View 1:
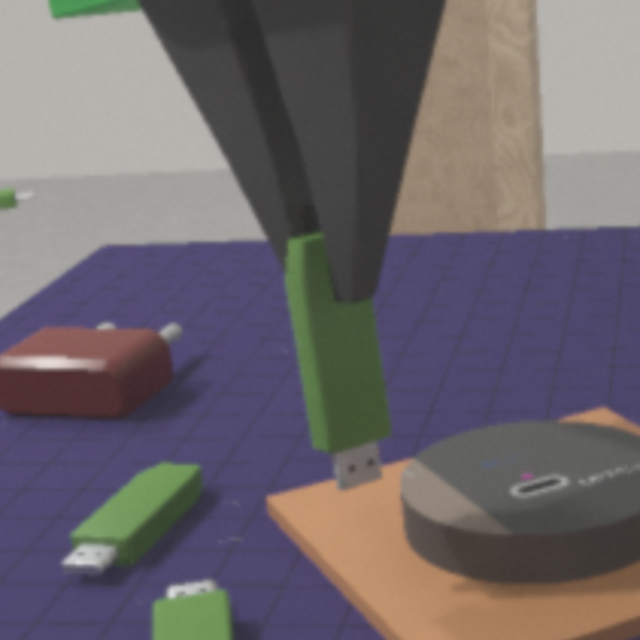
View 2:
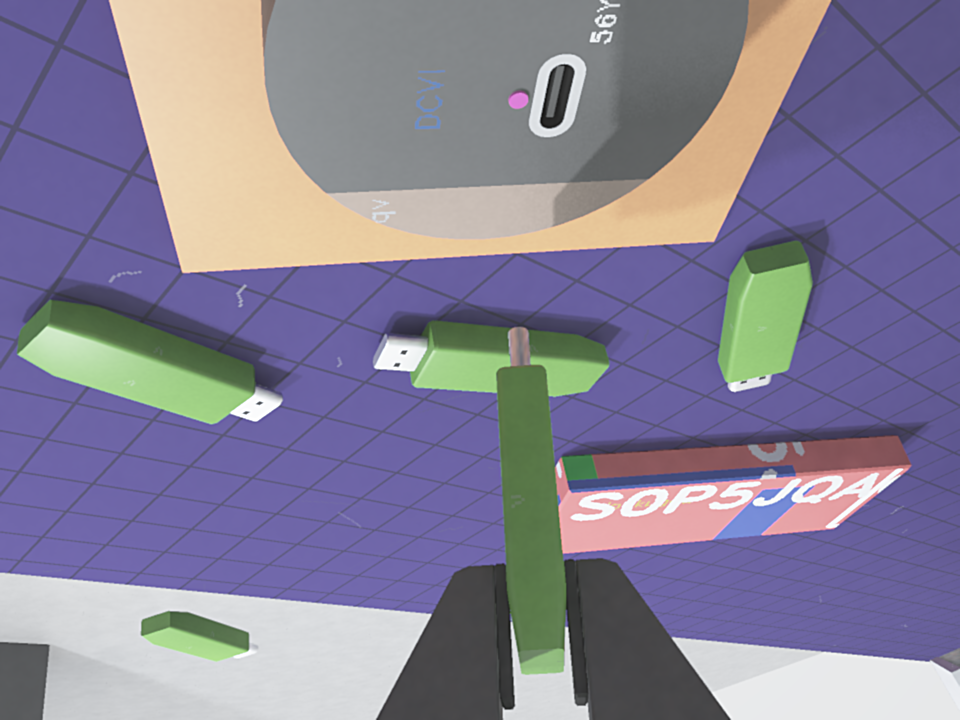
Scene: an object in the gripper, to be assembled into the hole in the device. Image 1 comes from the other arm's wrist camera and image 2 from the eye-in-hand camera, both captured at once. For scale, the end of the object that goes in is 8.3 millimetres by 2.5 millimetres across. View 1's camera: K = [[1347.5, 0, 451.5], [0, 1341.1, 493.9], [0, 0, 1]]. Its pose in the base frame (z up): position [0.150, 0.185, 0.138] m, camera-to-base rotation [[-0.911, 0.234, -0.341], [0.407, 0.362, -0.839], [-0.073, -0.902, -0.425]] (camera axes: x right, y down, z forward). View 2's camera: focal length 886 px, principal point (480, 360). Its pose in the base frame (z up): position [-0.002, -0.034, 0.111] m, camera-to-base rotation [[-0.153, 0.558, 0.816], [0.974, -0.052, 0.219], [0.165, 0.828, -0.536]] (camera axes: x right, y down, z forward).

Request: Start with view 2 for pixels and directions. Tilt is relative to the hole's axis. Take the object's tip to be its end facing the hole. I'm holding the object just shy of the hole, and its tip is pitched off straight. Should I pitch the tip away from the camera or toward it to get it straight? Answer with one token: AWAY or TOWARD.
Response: TOWARD

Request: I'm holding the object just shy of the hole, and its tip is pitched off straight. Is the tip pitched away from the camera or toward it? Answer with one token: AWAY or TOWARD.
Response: AWAY

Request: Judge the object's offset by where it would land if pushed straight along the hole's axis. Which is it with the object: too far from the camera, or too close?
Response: Too far from the camera, 30 mm.

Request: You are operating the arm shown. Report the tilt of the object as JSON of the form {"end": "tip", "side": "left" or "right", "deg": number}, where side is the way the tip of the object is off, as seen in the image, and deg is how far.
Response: {"end": "tip", "side": "right", "deg": 7}

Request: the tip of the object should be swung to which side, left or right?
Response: left

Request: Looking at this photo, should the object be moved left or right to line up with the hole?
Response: It should be moved right.

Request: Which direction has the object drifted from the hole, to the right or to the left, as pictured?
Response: It has drifted to the left.

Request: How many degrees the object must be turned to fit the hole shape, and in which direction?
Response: 10° clockwise

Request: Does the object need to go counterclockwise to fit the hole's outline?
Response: No
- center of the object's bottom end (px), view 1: (360, 484)
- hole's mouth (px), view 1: (539, 486)
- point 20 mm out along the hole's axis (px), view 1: (533, 377)
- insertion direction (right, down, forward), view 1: [0.07, 0.90, 0.42]
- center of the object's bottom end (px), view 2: (519, 344)
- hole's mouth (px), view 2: (556, 97)
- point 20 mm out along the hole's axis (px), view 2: (602, 242)
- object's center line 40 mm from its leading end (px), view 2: (541, 660)
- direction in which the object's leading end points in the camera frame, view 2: [-0.03, -0.83, 0.56]
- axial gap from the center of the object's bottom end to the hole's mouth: 9 mm
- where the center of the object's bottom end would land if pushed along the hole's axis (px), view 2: (506, 290)
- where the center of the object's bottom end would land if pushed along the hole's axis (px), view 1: (365, 532)

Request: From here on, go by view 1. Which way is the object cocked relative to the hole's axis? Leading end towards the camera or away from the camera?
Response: towards

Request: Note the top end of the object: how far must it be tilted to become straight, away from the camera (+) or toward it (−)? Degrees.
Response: -7°
